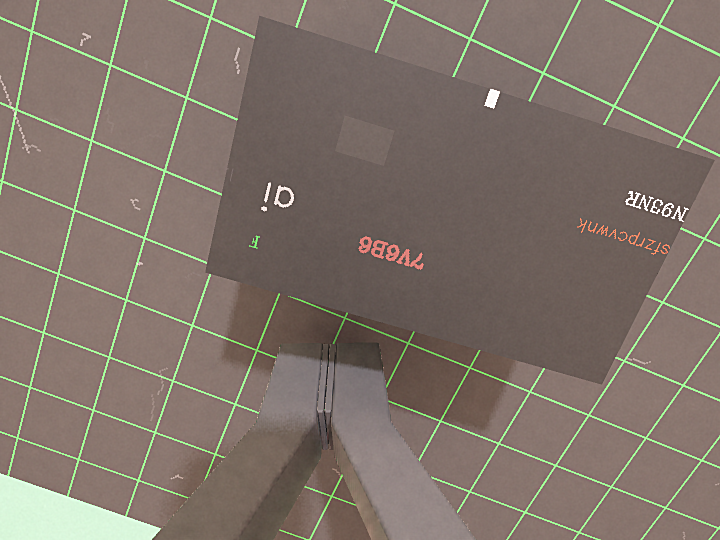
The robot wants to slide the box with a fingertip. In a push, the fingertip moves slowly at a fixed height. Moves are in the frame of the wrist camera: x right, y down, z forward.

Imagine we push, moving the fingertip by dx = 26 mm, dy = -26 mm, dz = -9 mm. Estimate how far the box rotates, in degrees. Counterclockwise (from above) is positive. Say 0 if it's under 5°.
18
